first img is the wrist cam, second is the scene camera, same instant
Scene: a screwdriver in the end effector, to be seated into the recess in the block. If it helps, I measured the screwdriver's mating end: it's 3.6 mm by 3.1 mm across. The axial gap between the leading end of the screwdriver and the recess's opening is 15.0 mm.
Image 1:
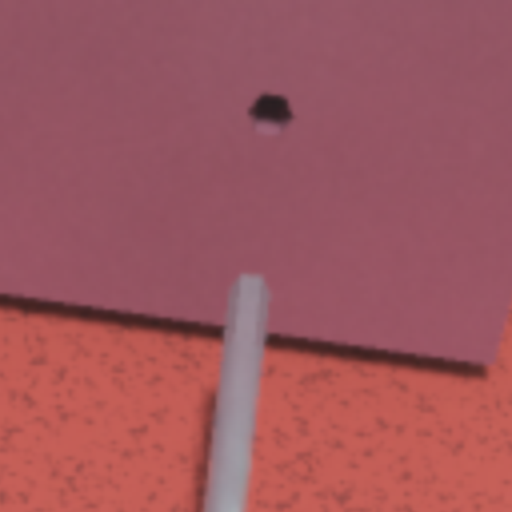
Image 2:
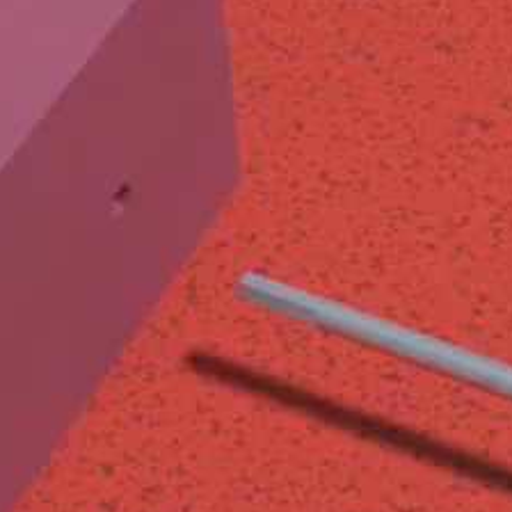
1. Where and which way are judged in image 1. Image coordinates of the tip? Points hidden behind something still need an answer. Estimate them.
(249, 290)
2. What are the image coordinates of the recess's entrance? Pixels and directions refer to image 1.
(270, 114)
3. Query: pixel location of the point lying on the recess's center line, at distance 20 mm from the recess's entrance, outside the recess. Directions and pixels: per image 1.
(261, 245)
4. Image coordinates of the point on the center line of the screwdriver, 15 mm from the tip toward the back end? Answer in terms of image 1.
(238, 394)
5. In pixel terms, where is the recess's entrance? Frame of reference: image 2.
(121, 200)
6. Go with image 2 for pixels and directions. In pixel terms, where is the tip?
(243, 285)
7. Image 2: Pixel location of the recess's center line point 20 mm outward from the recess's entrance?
(278, 253)
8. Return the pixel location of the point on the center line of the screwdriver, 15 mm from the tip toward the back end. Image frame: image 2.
(361, 328)
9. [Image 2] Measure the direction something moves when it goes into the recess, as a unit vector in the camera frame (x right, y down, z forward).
[-0.89, -0.28, 0.37]
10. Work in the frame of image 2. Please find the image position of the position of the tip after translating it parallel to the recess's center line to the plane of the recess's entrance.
(128, 245)
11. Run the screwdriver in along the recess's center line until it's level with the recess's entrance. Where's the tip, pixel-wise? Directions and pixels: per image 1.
(256, 193)
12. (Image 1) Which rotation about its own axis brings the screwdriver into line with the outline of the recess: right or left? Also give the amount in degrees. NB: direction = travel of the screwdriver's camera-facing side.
2° right
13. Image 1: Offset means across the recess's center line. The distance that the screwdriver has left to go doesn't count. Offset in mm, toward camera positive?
-7 mm
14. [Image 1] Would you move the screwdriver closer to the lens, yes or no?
Yes
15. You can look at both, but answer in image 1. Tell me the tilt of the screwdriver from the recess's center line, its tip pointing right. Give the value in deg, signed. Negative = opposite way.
+1
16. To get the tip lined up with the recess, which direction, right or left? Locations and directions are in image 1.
Right
